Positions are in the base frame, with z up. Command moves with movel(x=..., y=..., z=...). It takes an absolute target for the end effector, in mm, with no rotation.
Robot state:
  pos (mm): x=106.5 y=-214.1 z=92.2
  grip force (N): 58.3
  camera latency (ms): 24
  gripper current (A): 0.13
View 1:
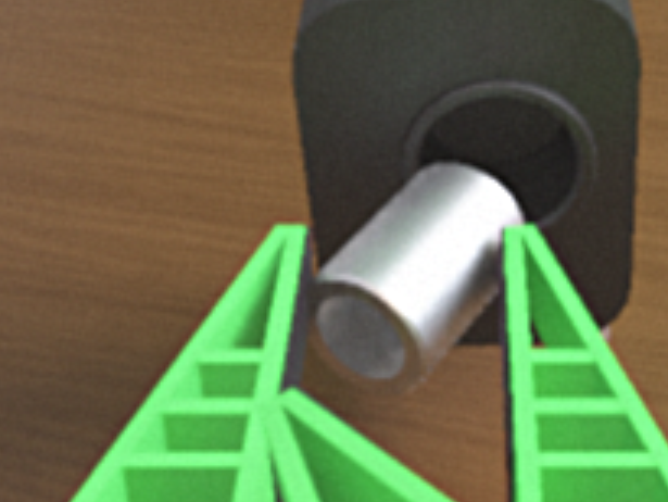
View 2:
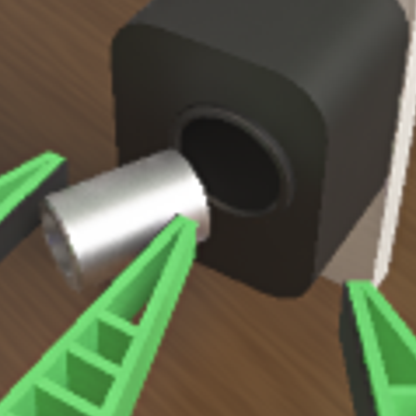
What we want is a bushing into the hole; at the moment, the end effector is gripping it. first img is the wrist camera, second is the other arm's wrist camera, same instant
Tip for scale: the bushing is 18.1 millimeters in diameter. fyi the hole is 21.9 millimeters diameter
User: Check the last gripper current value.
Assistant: 0.13 A

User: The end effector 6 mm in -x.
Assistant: movel(x=100.5, y=-214.1, z=92.2)
